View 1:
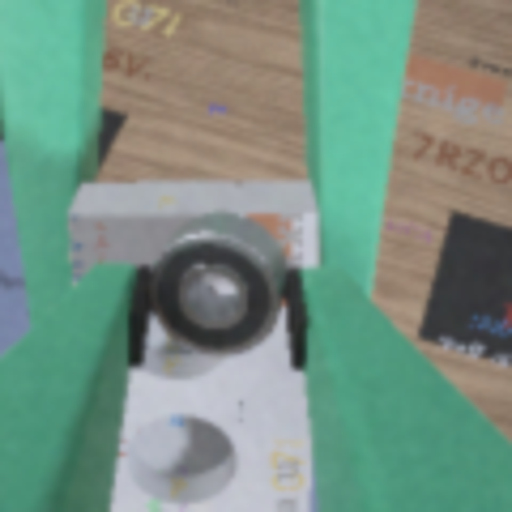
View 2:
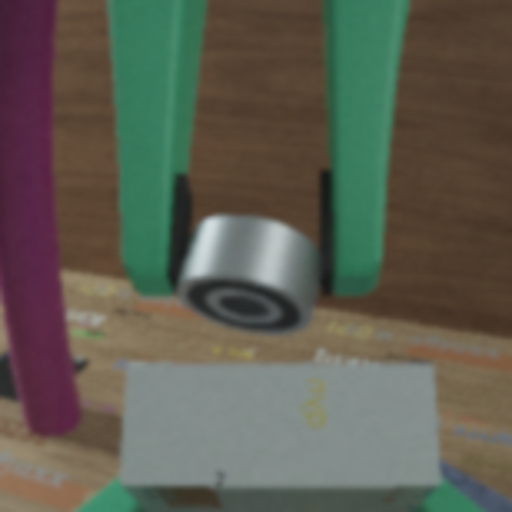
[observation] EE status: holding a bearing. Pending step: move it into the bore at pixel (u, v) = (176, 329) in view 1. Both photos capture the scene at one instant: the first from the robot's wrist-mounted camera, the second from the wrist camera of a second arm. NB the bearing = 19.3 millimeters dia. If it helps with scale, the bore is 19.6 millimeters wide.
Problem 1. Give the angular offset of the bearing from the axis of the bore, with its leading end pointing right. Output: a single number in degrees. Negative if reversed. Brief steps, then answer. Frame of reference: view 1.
Leading end at [225, 272]
10 mm back along its center line: [212, 300]
If it were straight, that would be at [225, 301]
The difference has a component of 13.4 px left
At about 7.16 px/mm, that's 13.4 / 7.16 = 1.9 mm
Its back end leans asin(1.9 / 10) = 11° that way, so its leading end points right
=> 11

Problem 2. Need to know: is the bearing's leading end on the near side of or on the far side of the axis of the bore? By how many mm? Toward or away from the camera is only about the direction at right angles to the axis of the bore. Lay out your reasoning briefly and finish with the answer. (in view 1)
View 1: leading end at [225, 272], bore at [176, 329]
View 2: leading end at [243, 307], bore at [300, 408]
Let g be the gap along the axis, d the offset away from view 1's camera, and s the offset to the right in view 1
s ≈ 7.1 mm
In view 1 it looks -9.2 mm out along the axis: 0.46 g + 0.89 d - 0.04 s = -9.2
In view 2 it looks 14.1 mm out along the axis: 0.96 g - 0.29 d - 0.01 s = 14.1
Solving: g = 10.2 mm, d = -15.3 mm
=> 15.3 mm to the near side

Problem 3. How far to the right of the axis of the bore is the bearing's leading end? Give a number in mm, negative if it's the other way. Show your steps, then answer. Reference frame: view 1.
Leading end at [225, 272], bore at [176, 329]
Gap along the axis ≈ 10.2 mm
Pushed straight in, it lands at [225, 246]
Its miss has a component of 44.3 px right
Scale that way ≈ 6.21 px/mm
Offset = 44.3 / 6.21 = 7.1 mm
=> 7.1

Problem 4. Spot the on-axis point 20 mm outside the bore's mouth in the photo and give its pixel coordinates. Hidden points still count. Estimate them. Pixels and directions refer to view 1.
[170, 390]

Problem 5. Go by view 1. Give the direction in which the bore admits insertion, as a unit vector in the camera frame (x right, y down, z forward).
[0.00, -0.26, 0.97]

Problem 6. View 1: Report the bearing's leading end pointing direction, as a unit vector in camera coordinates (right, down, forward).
[0.18, -0.25, 0.95]

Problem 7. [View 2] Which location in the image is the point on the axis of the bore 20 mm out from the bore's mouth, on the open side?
[300, 289]

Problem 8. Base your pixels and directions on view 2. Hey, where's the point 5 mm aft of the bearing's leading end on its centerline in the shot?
[251, 275]

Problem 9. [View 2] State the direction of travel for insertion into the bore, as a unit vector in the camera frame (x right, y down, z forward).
[0.00, 0.94, -0.35]

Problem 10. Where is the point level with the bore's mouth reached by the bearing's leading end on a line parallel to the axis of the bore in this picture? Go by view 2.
[242, 376]
